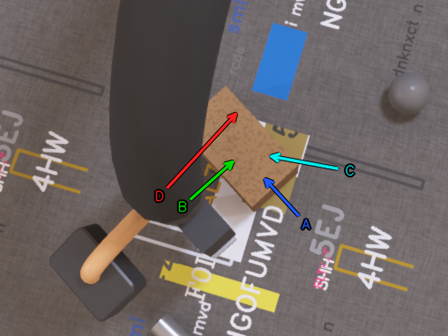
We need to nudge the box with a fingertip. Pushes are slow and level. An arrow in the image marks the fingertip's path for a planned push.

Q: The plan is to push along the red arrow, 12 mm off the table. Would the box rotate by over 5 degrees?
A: Yes
